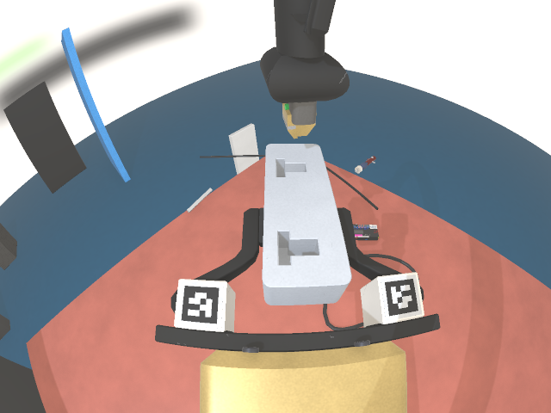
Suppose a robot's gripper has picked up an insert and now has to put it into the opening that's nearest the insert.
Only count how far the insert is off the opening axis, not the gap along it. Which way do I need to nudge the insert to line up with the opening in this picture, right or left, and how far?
Left, 2.7 mm
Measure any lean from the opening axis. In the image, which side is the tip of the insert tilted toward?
Right
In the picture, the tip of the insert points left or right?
right
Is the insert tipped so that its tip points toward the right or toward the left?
Its tip points toward the right.
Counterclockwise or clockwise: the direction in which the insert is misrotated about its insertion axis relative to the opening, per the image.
counterclockwise
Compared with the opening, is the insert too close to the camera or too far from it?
Too far
